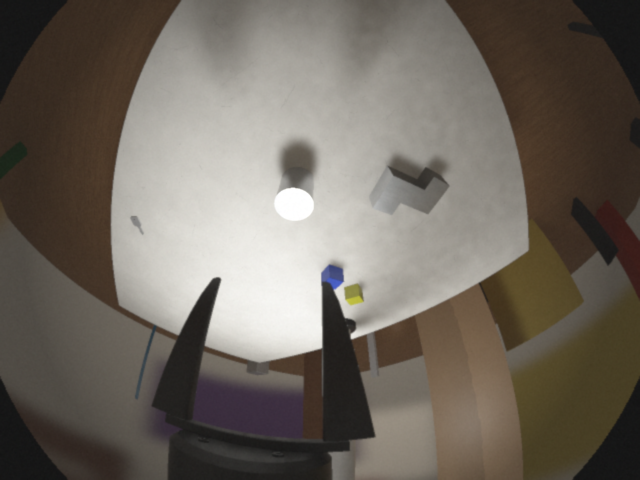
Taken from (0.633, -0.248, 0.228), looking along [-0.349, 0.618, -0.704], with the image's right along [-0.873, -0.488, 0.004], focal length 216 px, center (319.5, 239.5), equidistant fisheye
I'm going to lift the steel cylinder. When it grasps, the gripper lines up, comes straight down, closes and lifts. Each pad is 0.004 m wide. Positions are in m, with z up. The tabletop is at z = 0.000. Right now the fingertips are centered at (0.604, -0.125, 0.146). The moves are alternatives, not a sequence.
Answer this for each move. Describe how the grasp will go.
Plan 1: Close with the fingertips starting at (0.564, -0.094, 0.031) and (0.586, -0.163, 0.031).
It slips out as the fingers close.
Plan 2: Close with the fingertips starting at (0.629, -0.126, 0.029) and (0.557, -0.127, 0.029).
It's held firmly, and lifts cleanly.
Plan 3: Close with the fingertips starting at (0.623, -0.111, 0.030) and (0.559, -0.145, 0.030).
It's held firmly, and lifts cleanly.
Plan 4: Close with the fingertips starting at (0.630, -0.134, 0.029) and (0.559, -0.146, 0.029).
It slips out as the fingers close.
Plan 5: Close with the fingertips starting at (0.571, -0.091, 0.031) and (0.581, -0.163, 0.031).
A finger catches its edge, and pushes it aside.
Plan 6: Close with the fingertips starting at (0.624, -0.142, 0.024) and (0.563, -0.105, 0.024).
It's held firmly, and lifts cleanly.
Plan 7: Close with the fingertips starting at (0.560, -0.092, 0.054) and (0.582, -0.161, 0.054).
The fingers miss it, and close on air.
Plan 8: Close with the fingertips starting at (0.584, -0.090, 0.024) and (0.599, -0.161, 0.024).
It's held firmly, and lifts cleanly.
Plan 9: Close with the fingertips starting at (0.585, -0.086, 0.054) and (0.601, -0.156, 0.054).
The fingers miss it, and close on air.
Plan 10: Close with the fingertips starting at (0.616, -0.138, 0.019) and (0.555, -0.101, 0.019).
It's held firmly, and lifts cleanly.
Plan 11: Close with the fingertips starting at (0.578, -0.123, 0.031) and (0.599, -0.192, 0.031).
A finger hits the steel cylinder on the way in.
